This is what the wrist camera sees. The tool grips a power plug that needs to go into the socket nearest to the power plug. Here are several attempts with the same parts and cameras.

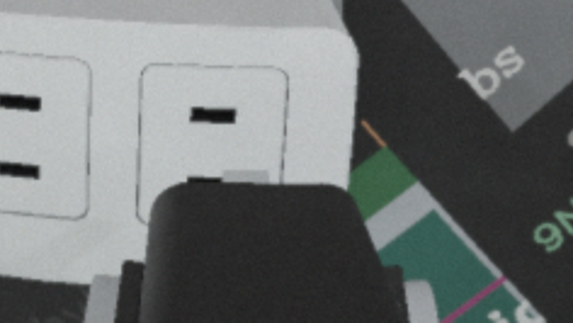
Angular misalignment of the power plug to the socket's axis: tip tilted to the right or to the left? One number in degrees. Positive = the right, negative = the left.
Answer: -2.0
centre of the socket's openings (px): (211, 150)
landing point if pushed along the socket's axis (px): (239, 149)

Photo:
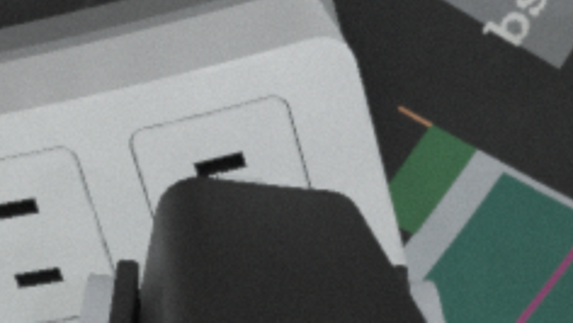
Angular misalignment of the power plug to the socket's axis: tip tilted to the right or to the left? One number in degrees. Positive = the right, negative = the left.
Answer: -4.0
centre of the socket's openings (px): (230, 201)
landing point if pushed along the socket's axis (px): (228, 191)
